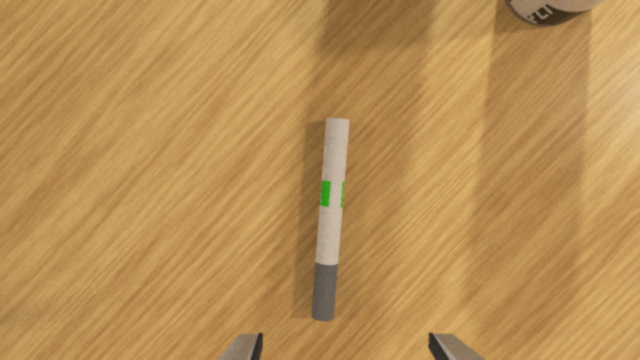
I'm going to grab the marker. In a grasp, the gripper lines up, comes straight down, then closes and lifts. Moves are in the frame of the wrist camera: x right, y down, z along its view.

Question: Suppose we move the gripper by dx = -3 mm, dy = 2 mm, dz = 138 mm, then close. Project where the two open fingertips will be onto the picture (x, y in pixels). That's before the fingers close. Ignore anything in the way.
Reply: (287, 260) and (368, 261)

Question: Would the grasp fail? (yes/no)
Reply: yes

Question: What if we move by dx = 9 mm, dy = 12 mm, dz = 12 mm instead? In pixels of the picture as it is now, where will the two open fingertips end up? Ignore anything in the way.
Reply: (291, 359) and (442, 359)
